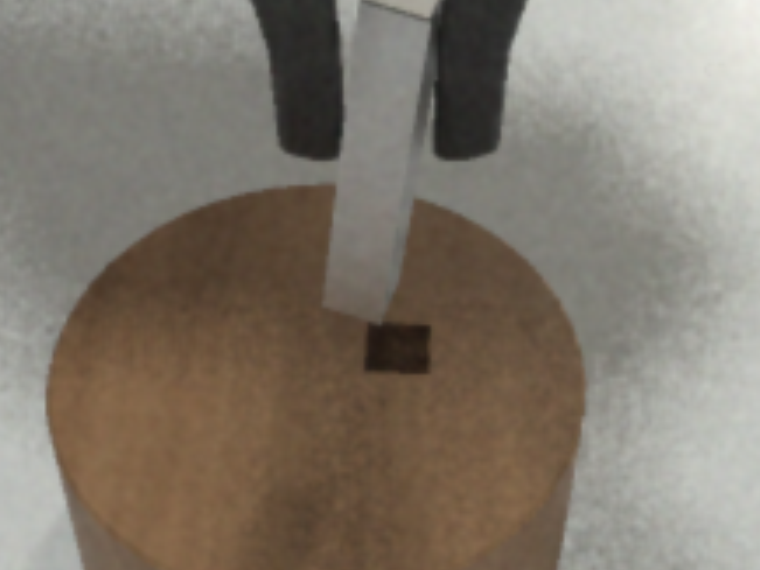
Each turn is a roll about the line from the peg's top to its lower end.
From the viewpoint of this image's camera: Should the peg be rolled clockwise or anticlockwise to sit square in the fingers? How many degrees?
Anticlockwise, 18°
